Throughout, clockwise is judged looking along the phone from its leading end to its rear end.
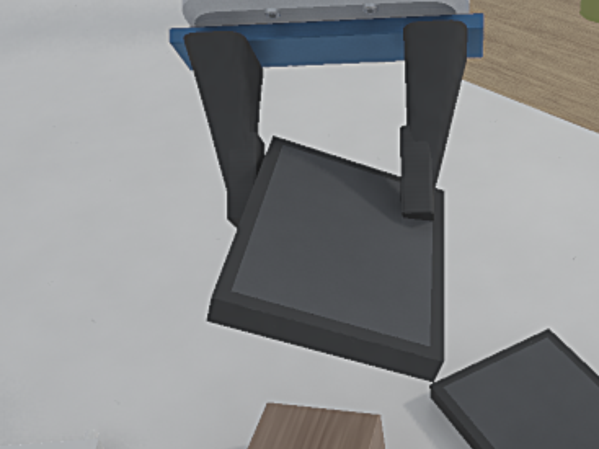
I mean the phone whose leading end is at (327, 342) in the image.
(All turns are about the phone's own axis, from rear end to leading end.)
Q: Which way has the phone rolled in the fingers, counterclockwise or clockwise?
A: Clockwise
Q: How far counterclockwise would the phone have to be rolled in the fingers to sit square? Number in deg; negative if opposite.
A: 22
